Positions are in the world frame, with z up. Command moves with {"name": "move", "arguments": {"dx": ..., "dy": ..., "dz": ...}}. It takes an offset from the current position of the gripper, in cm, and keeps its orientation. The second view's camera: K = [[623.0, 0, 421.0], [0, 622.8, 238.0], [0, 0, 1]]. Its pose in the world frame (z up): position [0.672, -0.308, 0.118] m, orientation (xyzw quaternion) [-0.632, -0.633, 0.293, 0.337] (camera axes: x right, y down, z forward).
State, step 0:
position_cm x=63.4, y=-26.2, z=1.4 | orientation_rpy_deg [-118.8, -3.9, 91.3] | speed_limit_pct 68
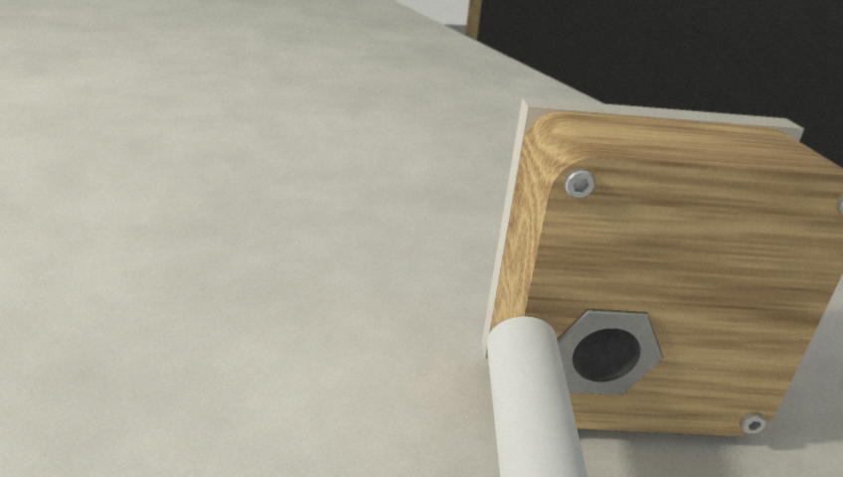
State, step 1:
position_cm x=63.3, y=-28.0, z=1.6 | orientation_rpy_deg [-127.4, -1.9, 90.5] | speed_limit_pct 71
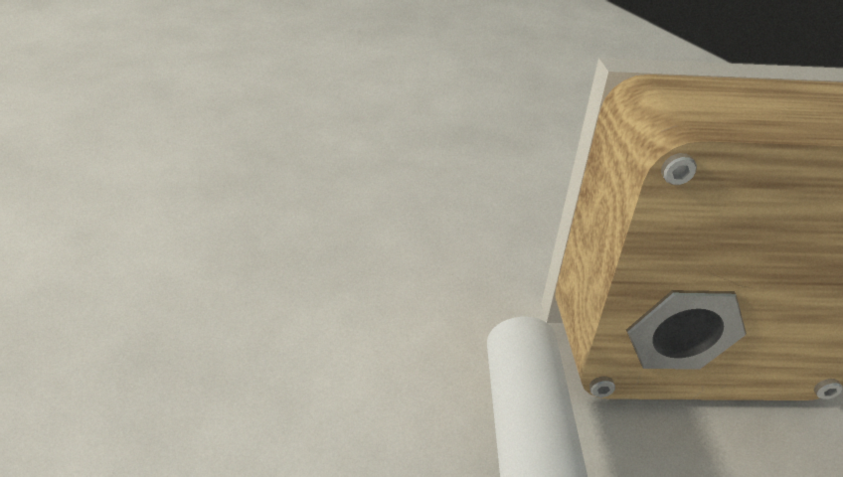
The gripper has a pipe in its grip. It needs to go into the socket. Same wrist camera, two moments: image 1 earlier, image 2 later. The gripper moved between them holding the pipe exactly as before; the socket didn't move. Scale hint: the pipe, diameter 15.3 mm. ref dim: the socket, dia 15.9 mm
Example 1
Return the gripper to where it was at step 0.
{"name": "move", "arguments": {"dx": 0.1, "dy": 1.8, "dz": -0.2}}
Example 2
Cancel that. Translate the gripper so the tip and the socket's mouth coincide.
{"name": "move", "arguments": {"dx": -0.2, "dy": 3.8, "dz": 0.1}}
